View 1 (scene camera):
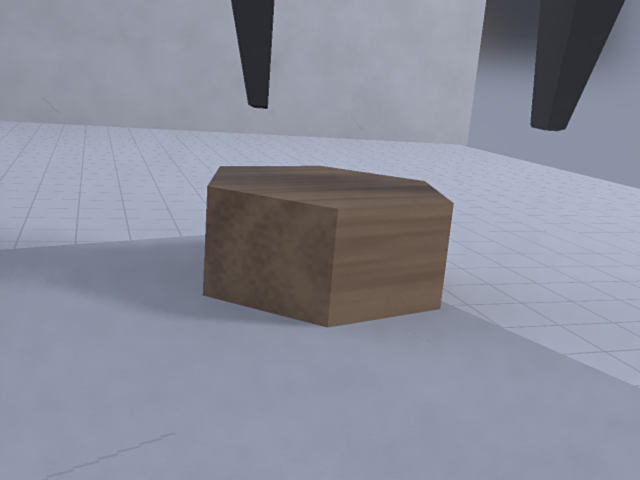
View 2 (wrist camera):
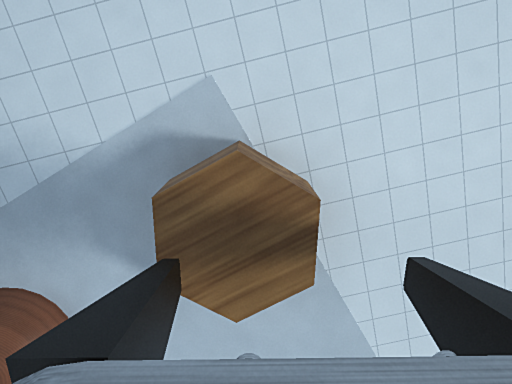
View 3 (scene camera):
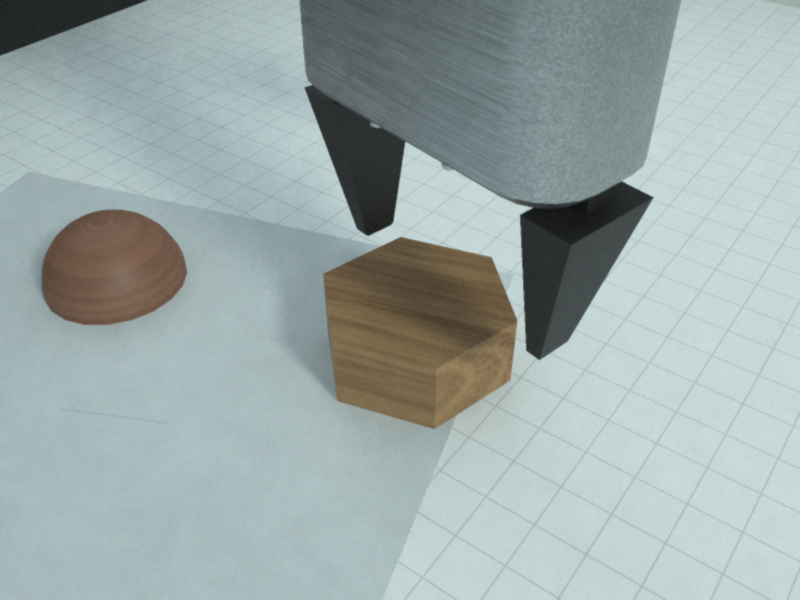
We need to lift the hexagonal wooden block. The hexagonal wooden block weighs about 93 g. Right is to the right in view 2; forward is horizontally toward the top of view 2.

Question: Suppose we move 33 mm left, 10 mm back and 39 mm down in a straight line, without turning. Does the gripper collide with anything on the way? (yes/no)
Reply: yes
